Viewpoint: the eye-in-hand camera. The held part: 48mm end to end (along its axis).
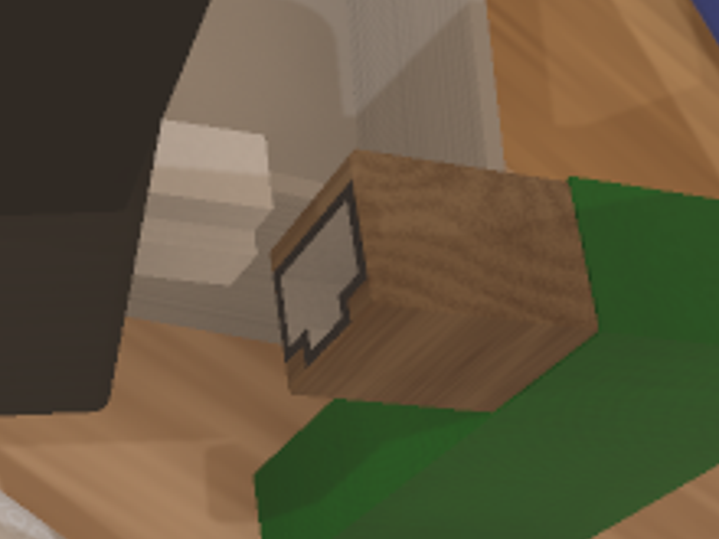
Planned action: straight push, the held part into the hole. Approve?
Not yet. Roll the held part 3° counterclockwise, as seen from its rear end. Shift the held part 4.4 mm down in the image and 1.1 mm away from the camera. Then push it straight in.
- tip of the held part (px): (239, 211)
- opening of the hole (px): (317, 275)
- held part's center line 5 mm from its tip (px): (184, 204)
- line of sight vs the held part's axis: 65°
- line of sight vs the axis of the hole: 62°
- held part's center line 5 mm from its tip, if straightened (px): (184, 204)
